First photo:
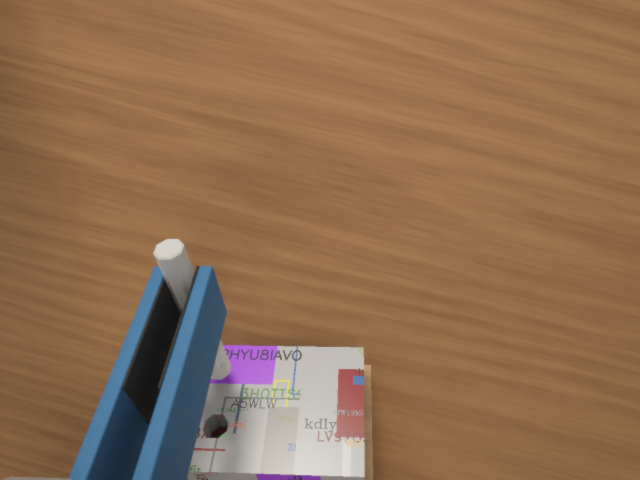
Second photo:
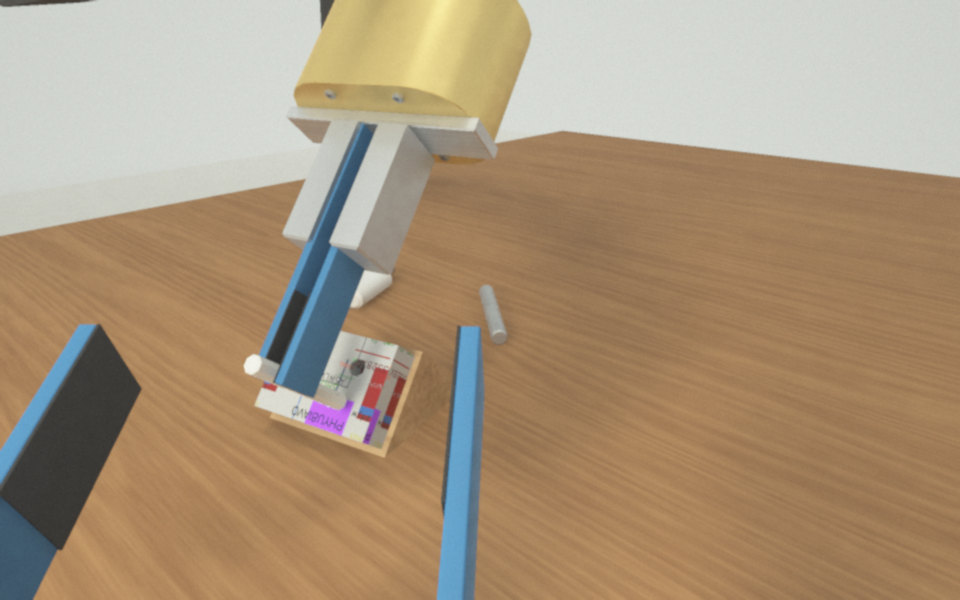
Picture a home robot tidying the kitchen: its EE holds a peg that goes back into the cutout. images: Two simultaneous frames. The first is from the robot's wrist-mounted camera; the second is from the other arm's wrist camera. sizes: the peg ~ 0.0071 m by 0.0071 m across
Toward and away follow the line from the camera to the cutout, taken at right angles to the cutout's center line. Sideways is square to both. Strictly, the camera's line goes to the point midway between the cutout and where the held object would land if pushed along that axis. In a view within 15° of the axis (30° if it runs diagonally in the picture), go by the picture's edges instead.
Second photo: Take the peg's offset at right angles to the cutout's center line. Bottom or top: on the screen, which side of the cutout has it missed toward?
bottom
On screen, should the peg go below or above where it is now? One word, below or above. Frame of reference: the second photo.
above
